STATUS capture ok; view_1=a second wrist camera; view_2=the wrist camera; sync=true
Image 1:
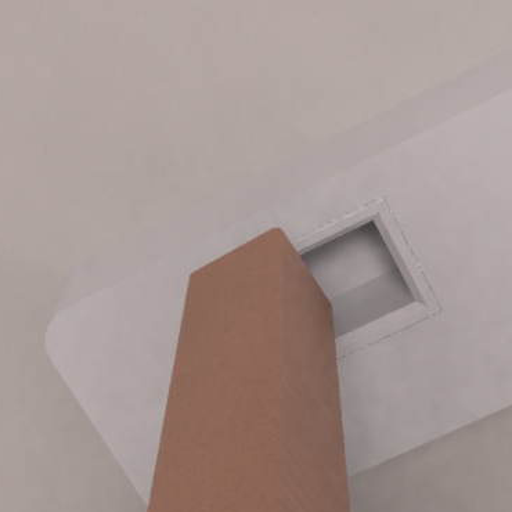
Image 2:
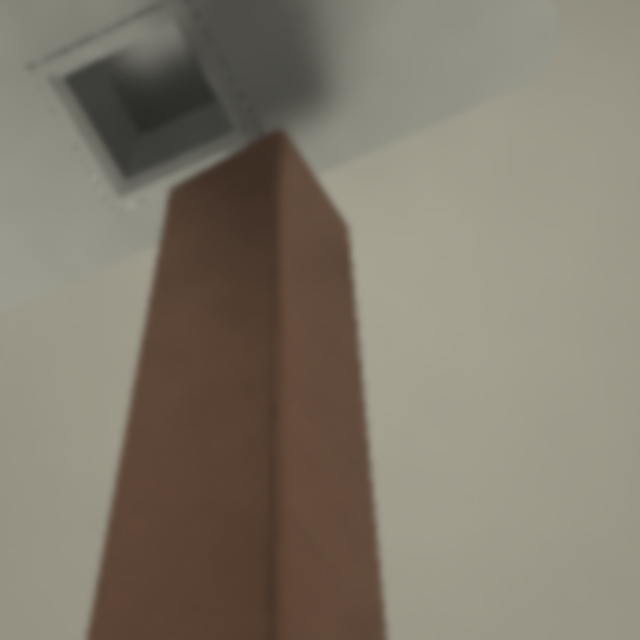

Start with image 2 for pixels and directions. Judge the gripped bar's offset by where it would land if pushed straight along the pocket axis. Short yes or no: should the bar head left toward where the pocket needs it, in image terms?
Yes
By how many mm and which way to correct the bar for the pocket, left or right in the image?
20.0 mm left
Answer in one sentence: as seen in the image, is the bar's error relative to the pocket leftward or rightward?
Its error is rightward.
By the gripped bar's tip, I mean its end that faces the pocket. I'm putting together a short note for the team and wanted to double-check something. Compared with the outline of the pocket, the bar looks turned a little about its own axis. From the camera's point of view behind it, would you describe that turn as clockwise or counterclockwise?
Counterclockwise
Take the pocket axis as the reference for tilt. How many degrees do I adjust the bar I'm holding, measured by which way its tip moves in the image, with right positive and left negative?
2.2°
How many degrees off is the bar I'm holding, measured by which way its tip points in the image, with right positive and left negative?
-2.2°
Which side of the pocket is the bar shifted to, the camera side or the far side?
The far side, 3.5 mm.
